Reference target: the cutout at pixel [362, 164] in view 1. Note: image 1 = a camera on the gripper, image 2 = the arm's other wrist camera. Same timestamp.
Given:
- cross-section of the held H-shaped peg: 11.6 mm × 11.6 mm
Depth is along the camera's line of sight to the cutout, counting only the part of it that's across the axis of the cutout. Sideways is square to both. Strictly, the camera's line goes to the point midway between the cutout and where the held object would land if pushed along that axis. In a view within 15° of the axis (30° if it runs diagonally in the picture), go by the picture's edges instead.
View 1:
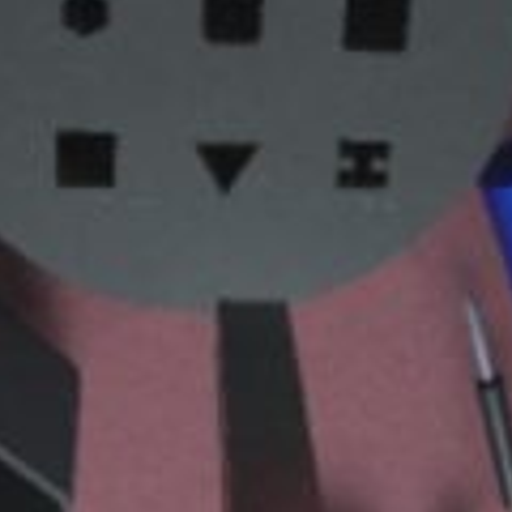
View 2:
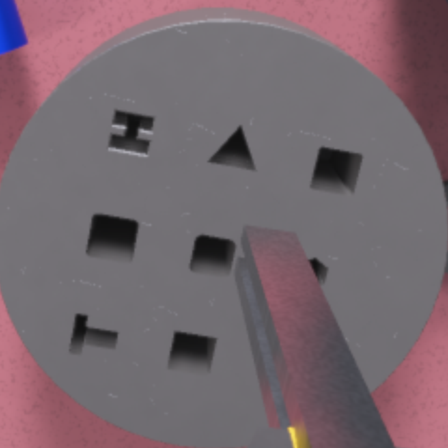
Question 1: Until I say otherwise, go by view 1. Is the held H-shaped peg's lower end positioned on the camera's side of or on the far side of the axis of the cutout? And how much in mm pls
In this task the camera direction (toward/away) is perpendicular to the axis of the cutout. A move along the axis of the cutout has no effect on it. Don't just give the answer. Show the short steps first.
View 1: leading end at [250, 329], cutout at [362, 164]
View 2: leading end at [264, 252], cutout at [131, 133]
Let g be the gap along the axis, d the offset away from view 1's camera, and s the offset to the right in view 1
s ≈ -31.7 mm
In view 1 it looks 15.7 mm out along the axis: 0.42 g + 0.9 d + 0.13 s = 15.7
In view 2 it looks 17.5 mm out along the axis: 0.24 g - 0.86 d + 0.45 s = 17.5
Solving: g = 79.1 mm, d = -14.9 mm
Final answer: 14.9 mm to the camera's side
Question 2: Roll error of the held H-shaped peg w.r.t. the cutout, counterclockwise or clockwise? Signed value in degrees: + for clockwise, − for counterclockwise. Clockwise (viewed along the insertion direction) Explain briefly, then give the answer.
Across its leading end, its midline runs from [215, 329] to [284, 330]
Matched to the cutout, that would run from [215, 328] to [284, 330]
So it's rolled about 1° counterclockwise
Final answer: -1
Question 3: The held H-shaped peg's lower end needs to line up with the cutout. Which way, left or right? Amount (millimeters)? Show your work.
Leading end at [250, 329], cutout at [362, 164]
Gap along the axis ≈ 79.6 mm
Pushed straight in, it lands at [216, 154]
Its miss has a component of 134.6 px left
Scale that way ≈ 4.24 px/mm
Offset = 134.6 / 4.24 = 31.7 mm
Final answer: 31.7 mm right
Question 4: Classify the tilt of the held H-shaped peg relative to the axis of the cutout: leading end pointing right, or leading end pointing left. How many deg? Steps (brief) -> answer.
Leading end at [250, 329]
30 mm back along its center line: [262, 435]
If it were straight, that would be at [269, 436]
The difference has a component of 7.0 px left
At about 6.95 px/mm, that's 7.0 / 6.95 = 1.0 mm
Its rear end leans asin(1.0 / 30) = 2° that way, so its leading end points right
Final answer: 2° right
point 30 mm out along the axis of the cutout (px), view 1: [390, 217]
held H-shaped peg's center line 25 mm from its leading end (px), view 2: [280, 301]
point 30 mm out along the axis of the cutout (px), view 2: [124, 158]
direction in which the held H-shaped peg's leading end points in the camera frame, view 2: [-0.06, -0.25, 0.97]
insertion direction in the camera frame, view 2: [-0.02, -0.25, 0.97]
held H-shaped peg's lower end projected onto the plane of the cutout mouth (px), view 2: [241, 159]
